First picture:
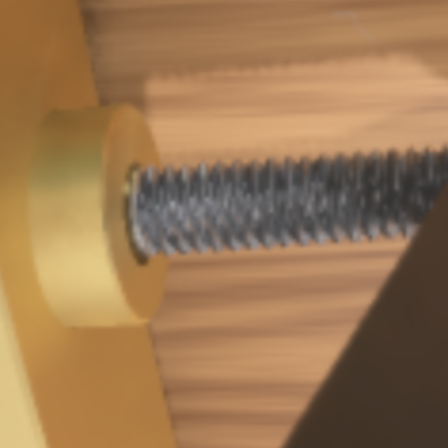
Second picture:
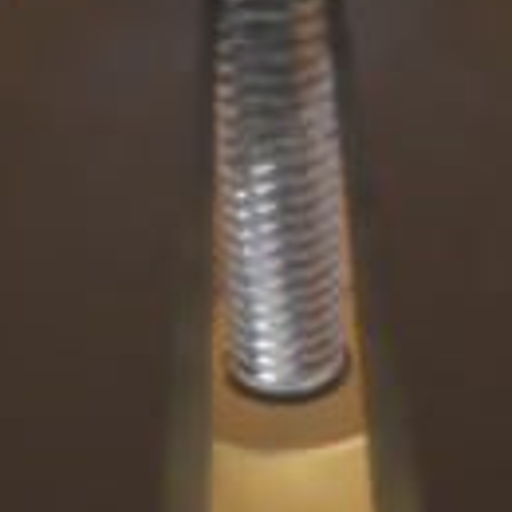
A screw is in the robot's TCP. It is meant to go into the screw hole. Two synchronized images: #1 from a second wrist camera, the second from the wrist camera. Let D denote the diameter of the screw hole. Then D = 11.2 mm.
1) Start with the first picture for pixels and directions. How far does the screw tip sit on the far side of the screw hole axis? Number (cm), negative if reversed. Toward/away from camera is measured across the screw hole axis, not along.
0.04
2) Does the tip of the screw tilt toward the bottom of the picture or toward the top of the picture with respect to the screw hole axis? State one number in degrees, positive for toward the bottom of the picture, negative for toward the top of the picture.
0
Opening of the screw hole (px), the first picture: (139, 213)
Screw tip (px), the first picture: (141, 211)
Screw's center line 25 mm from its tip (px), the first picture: (371, 195)
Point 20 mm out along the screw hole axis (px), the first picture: (322, 201)
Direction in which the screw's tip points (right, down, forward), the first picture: [-0.99, 0.09, 0.05]
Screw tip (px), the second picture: (285, 360)
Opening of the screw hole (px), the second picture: (286, 364)
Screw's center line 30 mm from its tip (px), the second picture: (274, 62)
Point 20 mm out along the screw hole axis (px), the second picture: (279, 174)
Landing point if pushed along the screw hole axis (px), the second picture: (285, 361)
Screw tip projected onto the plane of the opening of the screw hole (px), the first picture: (140, 211)
